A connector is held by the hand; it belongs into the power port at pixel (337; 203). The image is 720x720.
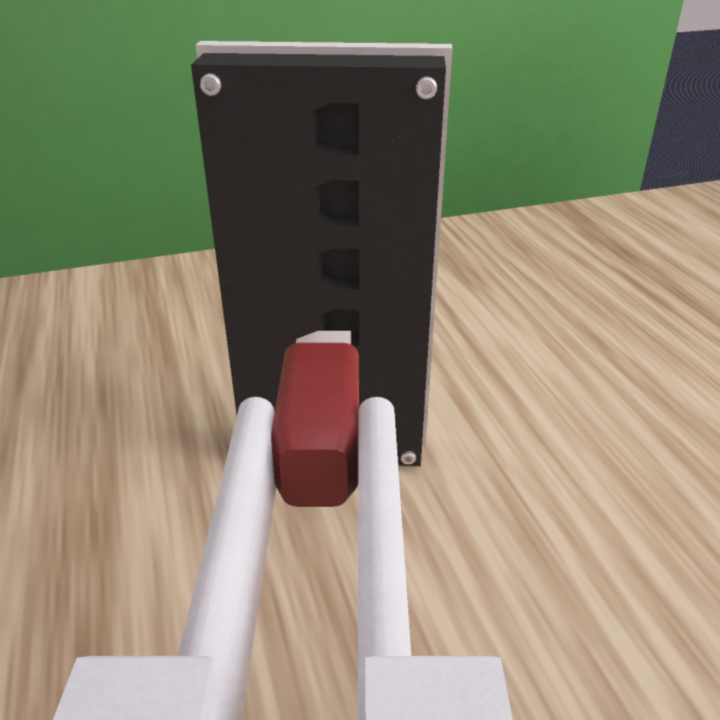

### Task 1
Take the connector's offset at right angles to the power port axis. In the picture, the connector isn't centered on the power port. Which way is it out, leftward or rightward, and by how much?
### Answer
Rightward, 5.1 mm
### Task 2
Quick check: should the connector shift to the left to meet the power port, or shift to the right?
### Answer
It should shift to the left.
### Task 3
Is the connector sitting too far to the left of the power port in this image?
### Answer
No
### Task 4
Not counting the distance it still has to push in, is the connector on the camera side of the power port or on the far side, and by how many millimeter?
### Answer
On the far side, 10.9 mm.
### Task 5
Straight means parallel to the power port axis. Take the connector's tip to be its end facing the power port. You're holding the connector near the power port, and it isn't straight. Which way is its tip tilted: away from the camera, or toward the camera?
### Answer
away
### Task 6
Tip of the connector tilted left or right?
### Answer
Left
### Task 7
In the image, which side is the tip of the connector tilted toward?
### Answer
Left
